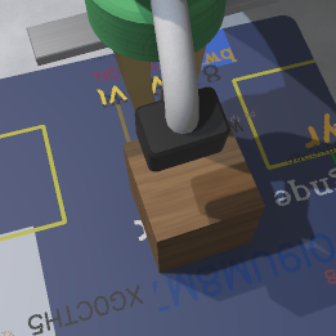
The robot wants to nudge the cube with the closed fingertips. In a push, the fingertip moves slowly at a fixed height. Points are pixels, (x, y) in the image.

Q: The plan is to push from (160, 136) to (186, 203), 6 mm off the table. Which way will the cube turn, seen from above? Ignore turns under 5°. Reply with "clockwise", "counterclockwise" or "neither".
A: neither
